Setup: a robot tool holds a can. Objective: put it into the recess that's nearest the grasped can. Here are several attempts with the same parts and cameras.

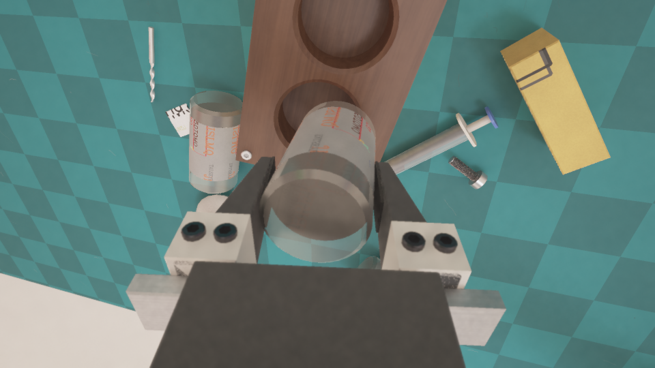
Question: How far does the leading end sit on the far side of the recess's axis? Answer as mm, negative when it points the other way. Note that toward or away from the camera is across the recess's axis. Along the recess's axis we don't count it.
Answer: +0.1
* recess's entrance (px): (318, 123)
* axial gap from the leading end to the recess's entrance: 12.7 mm

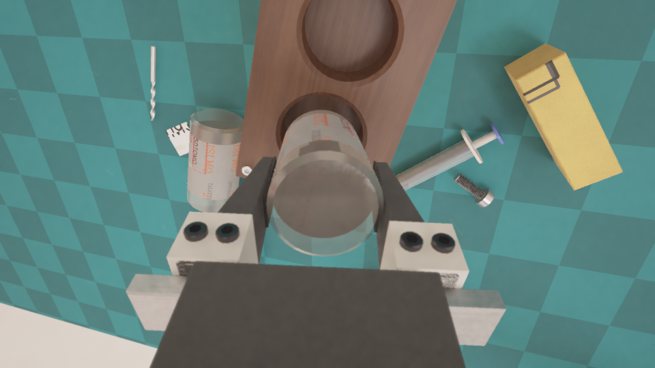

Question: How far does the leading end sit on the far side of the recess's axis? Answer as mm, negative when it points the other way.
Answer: +2.5
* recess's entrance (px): (321, 137)
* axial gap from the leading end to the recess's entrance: 5.2 mm

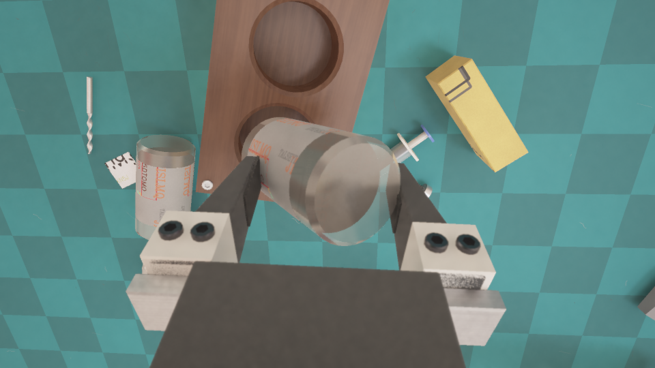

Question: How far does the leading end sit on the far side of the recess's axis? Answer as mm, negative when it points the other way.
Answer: -2.5
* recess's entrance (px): (278, 145)
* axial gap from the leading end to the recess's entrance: 19.8 mm

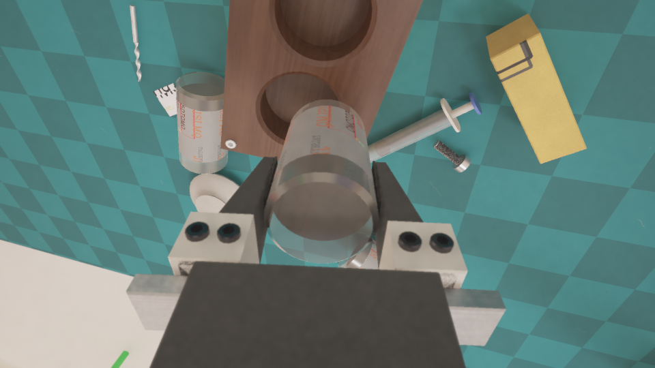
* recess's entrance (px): (299, 113)
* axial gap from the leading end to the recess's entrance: 16.6 mm

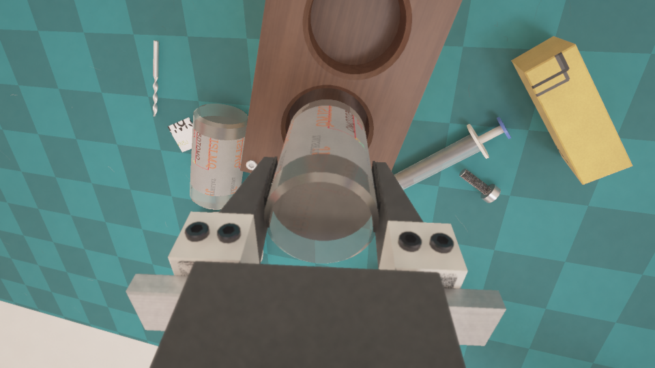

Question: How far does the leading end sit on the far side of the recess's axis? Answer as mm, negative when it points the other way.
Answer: 0.0
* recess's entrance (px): (327, 131)
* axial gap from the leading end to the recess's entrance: 4.5 mm

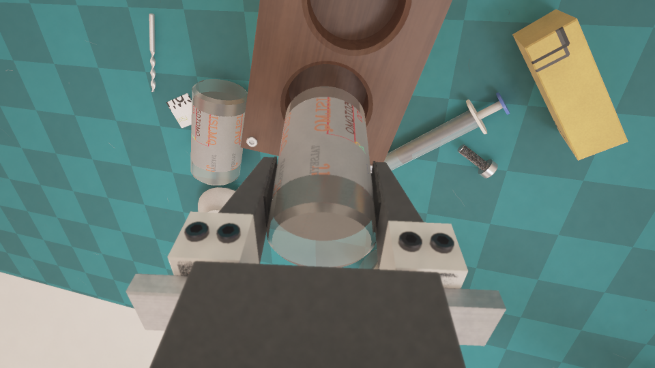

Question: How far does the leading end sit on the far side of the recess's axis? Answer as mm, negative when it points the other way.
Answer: 0.0
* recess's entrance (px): (326, 107)
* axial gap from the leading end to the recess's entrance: 12.4 mm

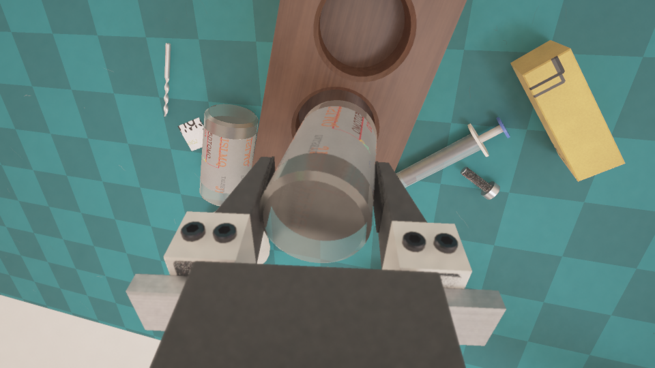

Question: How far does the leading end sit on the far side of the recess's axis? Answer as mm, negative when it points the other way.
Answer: -2.9
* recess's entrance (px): (335, 130)
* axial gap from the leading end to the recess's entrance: 13.3 mm

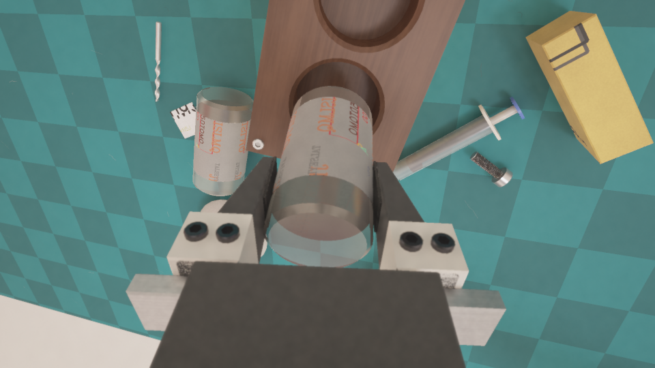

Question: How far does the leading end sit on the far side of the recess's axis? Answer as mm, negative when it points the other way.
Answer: +2.8
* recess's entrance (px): (336, 107)
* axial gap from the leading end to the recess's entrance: 6.4 mm
